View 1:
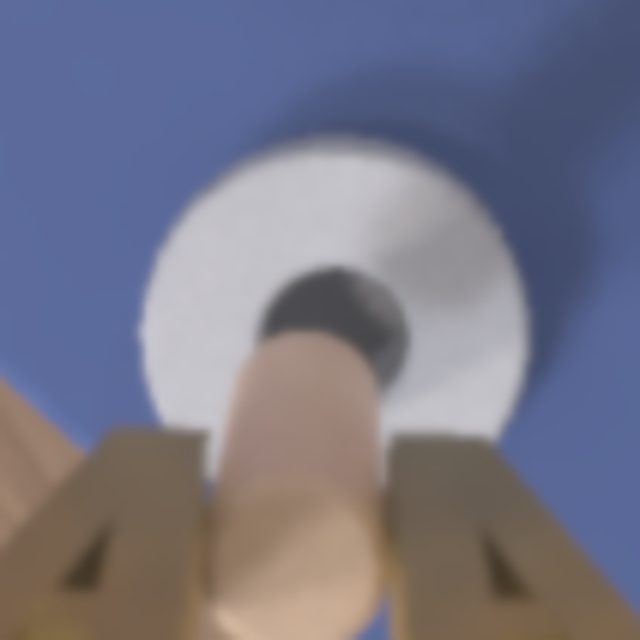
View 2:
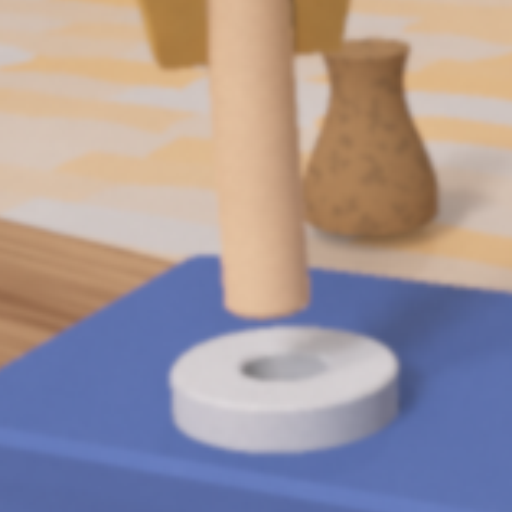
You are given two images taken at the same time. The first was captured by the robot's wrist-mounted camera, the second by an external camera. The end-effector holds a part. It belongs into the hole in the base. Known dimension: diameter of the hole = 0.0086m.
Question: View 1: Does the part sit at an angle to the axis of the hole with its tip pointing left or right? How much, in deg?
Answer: 1° right
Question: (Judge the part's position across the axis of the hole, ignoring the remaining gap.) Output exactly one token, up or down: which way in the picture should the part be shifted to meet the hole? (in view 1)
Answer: up
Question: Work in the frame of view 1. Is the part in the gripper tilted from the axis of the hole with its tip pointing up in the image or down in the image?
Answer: Down
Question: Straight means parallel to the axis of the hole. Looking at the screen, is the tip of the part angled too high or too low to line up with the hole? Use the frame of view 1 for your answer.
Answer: Too low
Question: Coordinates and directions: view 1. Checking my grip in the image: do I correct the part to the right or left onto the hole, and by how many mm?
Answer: Right, 1.8 mm
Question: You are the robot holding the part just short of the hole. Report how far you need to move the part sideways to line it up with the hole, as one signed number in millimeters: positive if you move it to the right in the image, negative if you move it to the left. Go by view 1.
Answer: +1.8 mm
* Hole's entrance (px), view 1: (335, 341)
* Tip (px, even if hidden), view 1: (305, 401)
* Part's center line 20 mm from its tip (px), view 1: (299, 489)
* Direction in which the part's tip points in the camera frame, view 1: [0.02, -0.23, 0.97]
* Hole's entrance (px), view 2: (284, 364)
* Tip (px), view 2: (268, 308)
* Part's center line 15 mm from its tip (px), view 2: (257, 156)
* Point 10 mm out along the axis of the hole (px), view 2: (279, 268)
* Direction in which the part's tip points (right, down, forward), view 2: [0.08, 0.94, 0.33]
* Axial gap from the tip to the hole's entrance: 6.8 mm
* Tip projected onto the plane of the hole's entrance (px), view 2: (271, 373)
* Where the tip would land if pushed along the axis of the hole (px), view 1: (305, 371)
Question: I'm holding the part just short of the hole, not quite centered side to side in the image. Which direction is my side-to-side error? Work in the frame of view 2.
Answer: Leftward.
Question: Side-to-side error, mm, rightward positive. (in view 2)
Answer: -1.3 mm
